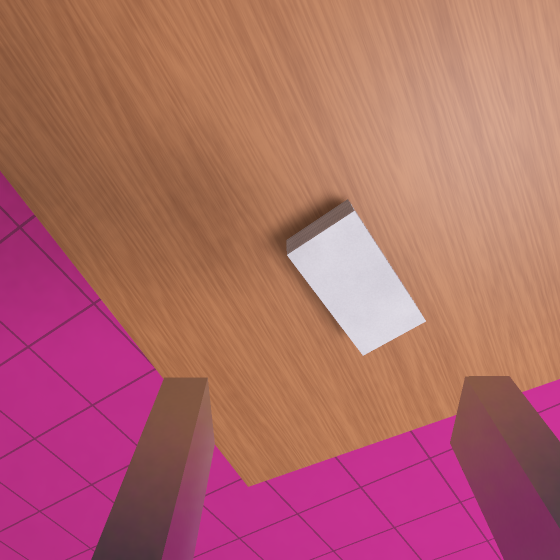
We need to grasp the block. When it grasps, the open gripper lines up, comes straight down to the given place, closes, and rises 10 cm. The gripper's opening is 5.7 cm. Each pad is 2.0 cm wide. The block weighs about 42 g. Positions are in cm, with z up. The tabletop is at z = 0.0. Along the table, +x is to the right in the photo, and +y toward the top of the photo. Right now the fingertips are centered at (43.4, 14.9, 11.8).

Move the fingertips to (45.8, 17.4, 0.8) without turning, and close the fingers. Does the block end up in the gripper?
No

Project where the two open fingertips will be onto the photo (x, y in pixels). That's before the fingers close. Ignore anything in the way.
(298, 193) and (426, 192)

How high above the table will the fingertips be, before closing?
0.8 cm

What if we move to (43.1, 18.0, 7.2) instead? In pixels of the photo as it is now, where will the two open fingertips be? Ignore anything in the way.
(215, 225) and (404, 223)

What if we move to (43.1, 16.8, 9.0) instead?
(211, 288) and (420, 286)

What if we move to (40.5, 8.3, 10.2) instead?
(146, 526) and (315, 526)
